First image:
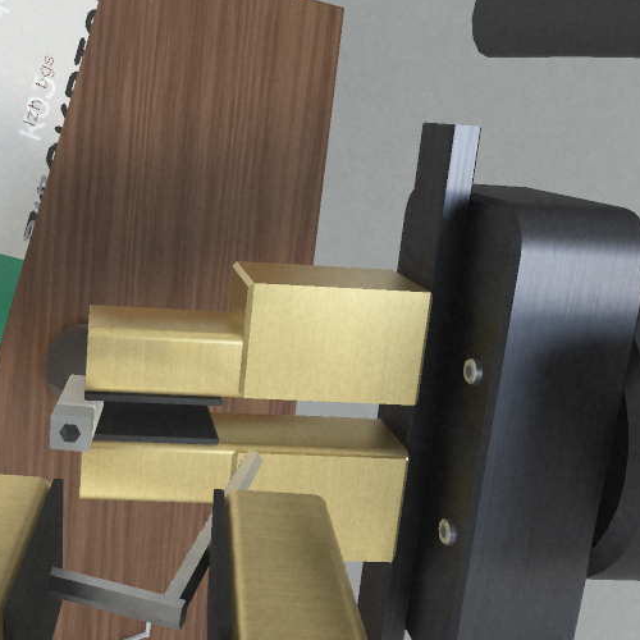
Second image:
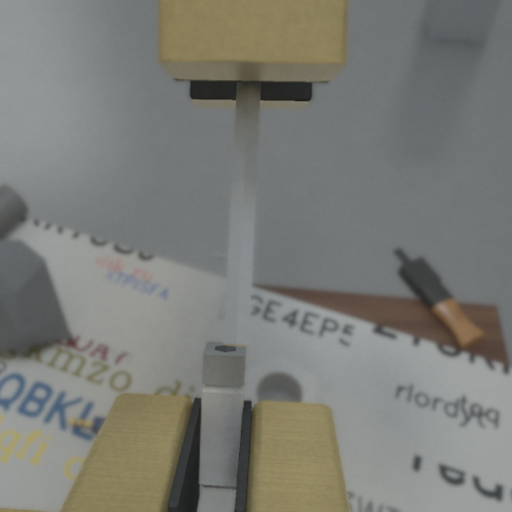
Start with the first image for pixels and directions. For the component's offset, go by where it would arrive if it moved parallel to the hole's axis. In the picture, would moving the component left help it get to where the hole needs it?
Yes

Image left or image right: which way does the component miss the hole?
Image right

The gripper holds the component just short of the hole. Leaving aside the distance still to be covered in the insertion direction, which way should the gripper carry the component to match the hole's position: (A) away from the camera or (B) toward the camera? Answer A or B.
A

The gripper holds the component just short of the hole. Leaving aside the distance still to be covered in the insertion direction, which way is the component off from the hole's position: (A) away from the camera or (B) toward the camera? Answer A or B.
B

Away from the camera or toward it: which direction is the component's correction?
Away from the camera.

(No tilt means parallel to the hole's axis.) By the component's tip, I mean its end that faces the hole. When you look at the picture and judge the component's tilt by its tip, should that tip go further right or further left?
The tip should go further left.

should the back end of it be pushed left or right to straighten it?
right
